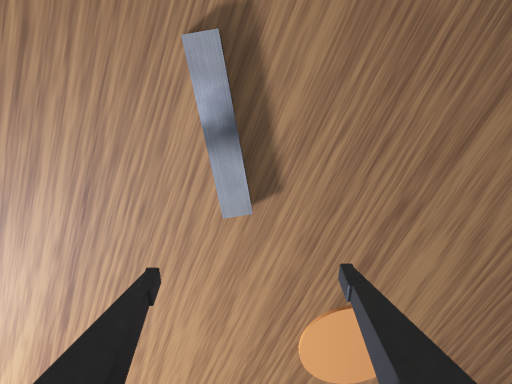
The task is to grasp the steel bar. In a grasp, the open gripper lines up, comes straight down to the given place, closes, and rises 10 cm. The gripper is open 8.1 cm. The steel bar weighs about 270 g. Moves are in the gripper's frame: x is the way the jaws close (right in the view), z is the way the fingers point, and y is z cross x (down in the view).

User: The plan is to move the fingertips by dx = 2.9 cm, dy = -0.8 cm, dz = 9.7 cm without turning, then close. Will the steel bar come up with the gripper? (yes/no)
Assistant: no

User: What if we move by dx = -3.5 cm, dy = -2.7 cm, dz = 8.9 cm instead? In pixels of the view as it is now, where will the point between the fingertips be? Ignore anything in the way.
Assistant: [194, 156]

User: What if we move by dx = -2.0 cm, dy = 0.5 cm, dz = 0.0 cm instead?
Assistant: [207, 283]

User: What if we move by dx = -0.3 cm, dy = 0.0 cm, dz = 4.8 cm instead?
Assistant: [244, 221]

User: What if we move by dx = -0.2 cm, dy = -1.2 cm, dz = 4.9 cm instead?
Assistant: [245, 202]

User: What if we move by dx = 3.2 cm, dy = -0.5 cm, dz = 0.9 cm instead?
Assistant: [317, 251]

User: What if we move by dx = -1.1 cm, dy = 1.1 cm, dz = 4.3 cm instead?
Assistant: [231, 242]

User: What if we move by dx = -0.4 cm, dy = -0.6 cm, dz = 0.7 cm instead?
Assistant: [240, 253]
